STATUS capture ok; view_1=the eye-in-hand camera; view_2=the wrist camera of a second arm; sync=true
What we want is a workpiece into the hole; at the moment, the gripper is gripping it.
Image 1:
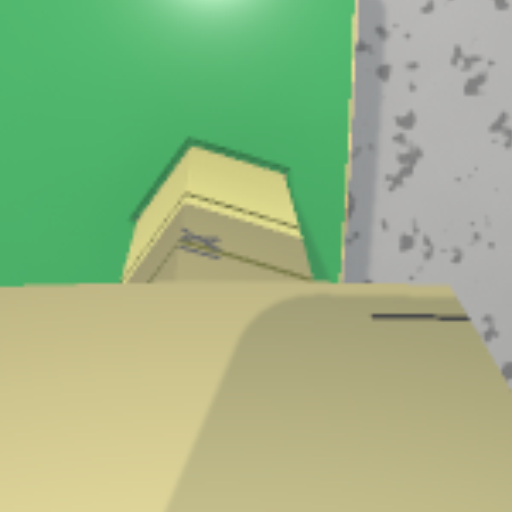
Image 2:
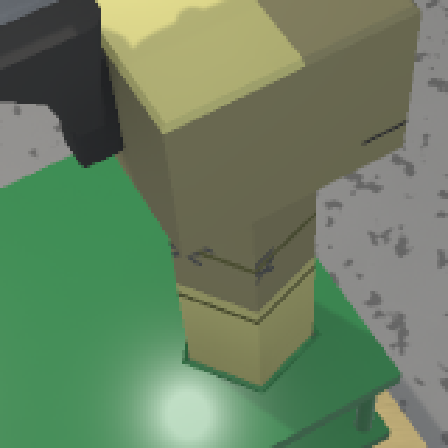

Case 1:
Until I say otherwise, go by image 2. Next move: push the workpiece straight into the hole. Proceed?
Yes. It's lined up and straight, so push it straight in.
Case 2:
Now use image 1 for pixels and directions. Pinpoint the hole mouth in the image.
(217, 219)
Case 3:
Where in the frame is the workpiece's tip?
(217, 219)
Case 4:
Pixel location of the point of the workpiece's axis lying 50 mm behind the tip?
(218, 325)
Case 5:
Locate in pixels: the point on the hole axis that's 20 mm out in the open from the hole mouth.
(218, 253)
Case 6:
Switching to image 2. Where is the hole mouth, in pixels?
(247, 328)
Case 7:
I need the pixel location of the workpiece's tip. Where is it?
(246, 328)
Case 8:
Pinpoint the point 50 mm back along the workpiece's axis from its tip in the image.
(239, 221)
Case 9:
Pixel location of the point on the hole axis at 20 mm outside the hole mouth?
(244, 289)
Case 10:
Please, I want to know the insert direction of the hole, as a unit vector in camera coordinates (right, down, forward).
[0.03, 0.49, 0.87]
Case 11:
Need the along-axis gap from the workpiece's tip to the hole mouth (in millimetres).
0.2 mm
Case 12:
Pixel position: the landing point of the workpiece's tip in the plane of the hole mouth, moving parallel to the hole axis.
(246, 328)
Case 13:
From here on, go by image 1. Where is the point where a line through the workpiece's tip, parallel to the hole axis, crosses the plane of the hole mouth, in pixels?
(217, 218)
